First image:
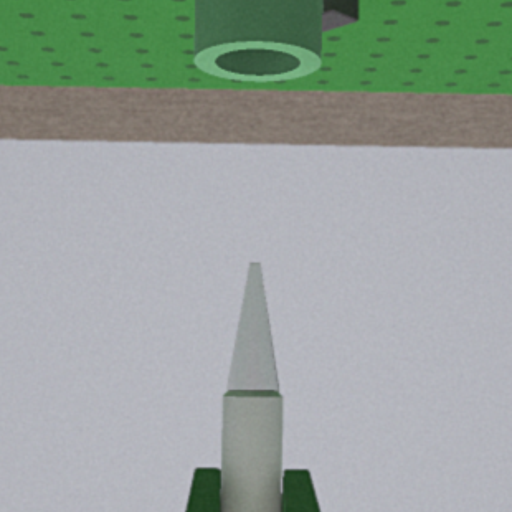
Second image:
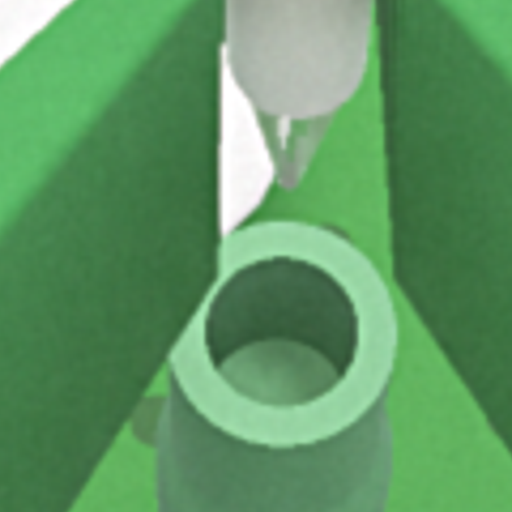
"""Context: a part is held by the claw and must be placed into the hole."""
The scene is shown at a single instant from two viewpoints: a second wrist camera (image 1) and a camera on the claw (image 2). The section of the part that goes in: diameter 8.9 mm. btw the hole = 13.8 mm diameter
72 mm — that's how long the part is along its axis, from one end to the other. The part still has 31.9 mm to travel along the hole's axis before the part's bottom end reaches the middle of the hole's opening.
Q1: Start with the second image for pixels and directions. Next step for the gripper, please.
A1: It's lined up and straight, so guide it straight in.
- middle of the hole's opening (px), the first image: [257, 62]
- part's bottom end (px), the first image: [255, 262]
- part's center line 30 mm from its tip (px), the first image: [252, 445]
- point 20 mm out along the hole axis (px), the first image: [255, 188]
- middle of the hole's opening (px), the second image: [281, 330]
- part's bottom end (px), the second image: [288, 178]
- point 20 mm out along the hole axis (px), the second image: [287, 242]
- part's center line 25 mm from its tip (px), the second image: [297, 33]
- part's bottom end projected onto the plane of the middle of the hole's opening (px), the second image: [279, 326]
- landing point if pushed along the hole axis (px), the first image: [258, 63]
